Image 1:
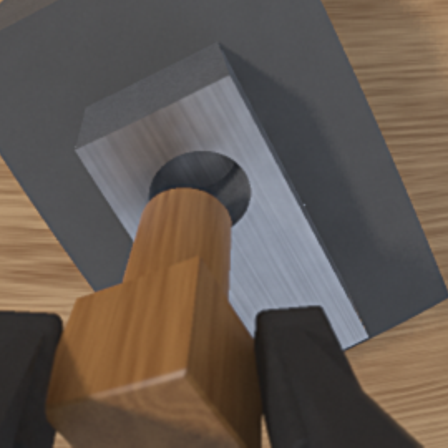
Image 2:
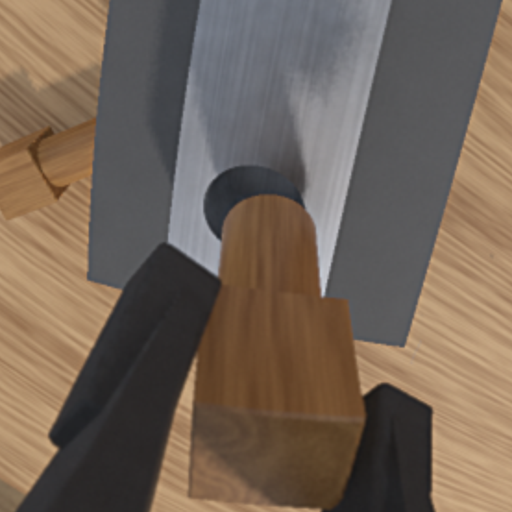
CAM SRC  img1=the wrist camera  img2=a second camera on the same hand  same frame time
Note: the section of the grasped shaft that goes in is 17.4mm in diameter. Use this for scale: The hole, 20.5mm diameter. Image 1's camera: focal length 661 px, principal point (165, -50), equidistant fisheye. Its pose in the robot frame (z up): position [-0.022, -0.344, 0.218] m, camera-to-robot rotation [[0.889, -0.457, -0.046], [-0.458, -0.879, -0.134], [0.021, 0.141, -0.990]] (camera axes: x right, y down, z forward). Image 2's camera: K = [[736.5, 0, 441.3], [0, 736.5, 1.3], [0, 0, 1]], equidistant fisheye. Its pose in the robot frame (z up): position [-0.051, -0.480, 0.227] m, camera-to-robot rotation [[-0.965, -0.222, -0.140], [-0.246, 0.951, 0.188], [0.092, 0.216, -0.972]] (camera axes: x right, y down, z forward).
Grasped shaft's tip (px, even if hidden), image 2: (269, 231)
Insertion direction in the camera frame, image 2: [-0.09, -0.22, 0.97]
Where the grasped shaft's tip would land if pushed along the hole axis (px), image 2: (274, 213)
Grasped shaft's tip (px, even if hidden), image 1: (186, 225)
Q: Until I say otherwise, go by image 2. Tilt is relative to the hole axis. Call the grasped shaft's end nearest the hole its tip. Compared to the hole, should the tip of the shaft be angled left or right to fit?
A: Right.
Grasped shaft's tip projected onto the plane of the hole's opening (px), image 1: (184, 206)
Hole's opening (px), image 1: (200, 196)
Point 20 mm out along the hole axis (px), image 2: (238, 267)
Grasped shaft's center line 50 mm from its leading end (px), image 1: (153, 420)
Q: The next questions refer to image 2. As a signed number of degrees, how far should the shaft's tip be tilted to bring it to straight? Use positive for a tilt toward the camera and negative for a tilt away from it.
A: -3°
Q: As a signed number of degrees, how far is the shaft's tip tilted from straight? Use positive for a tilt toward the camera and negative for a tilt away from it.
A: +3°
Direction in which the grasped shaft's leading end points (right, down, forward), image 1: [0.11, -0.15, 0.98]
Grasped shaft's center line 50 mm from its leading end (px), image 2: (270, 440)
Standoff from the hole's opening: 7.1 mm
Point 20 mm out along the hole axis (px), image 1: (208, 251)
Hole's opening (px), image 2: (254, 212)
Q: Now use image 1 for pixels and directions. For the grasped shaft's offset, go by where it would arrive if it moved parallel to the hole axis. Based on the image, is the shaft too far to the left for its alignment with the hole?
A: Yes
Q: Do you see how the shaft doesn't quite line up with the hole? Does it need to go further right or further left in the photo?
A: It needs to go further right.
